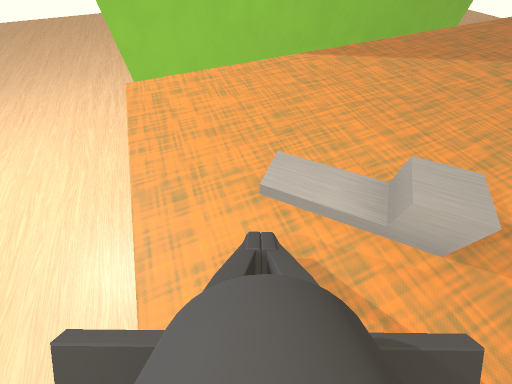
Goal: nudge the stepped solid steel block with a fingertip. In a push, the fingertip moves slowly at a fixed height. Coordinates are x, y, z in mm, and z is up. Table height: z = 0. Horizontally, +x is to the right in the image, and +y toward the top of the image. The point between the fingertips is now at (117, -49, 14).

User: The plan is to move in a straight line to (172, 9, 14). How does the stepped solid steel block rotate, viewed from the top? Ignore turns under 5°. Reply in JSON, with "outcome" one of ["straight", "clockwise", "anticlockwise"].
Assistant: {"outcome": "clockwise"}

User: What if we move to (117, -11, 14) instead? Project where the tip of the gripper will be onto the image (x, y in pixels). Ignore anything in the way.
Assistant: (259, 203)
